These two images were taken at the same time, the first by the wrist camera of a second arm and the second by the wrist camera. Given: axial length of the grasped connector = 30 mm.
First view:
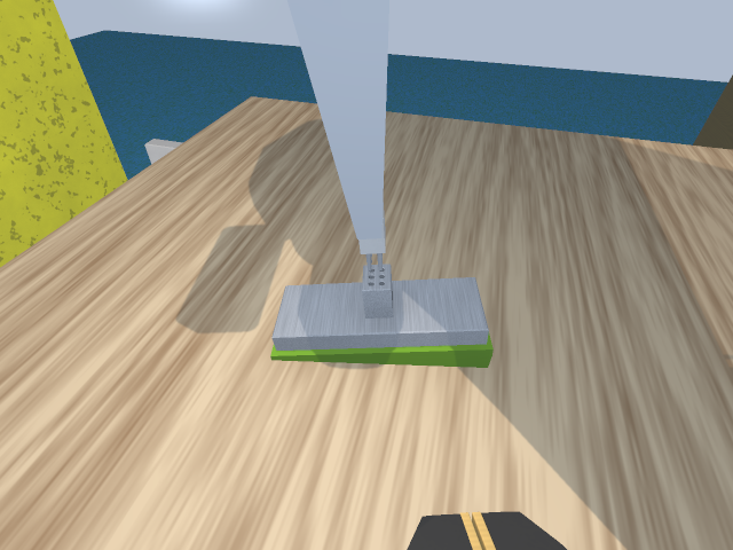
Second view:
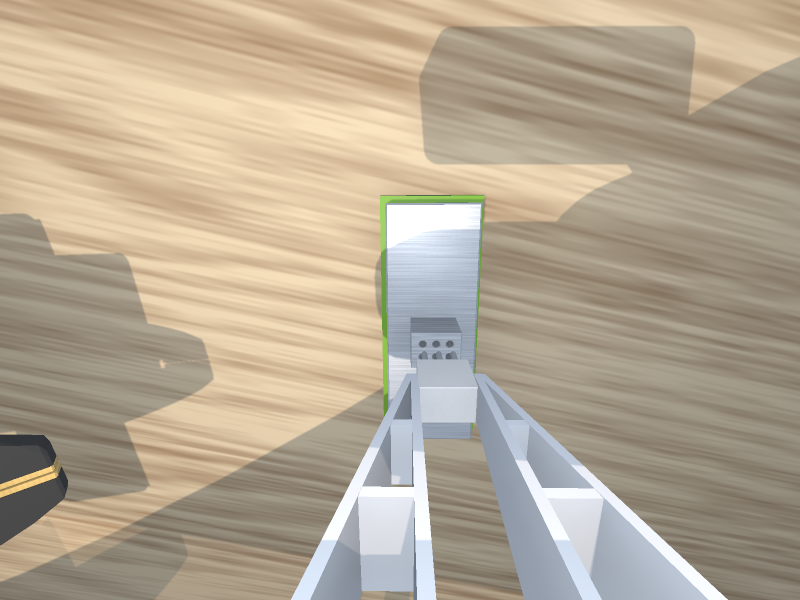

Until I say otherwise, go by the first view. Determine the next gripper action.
It's lined up and straight, so slide it straight in.
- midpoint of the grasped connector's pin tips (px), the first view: [375, 262]
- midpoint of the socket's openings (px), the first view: [376, 276]
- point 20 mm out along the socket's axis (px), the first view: [373, 244]
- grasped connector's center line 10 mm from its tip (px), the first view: [373, 245]
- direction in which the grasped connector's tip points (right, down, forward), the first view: [0.09, 0.75, 0.66]
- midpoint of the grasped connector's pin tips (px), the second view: [438, 360]
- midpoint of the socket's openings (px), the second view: [436, 350]
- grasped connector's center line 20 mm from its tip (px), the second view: [444, 387]
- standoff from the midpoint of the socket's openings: 8.8 mm
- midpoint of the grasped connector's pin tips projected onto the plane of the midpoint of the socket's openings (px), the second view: [436, 350]
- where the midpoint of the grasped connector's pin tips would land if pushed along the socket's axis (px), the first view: [376, 276]
